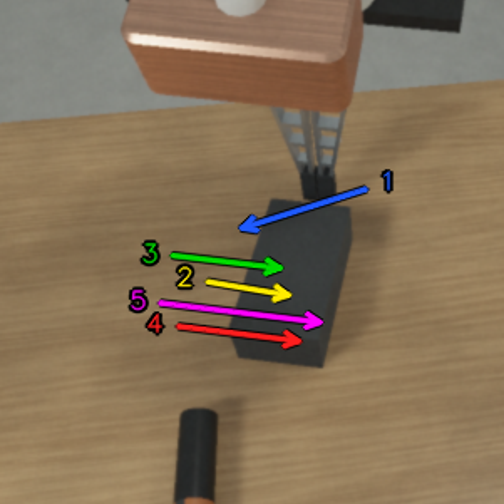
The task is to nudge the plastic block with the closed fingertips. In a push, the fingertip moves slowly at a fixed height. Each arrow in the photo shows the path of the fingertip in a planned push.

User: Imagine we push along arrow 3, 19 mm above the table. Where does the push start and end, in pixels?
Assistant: From (172, 255) to (279, 268)

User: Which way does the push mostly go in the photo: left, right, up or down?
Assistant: right

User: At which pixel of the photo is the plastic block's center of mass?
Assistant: (296, 280)

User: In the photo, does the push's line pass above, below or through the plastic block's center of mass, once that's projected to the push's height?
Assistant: Through it

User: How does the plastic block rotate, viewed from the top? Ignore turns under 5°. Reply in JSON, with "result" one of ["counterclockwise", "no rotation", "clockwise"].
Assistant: {"result": "no rotation"}
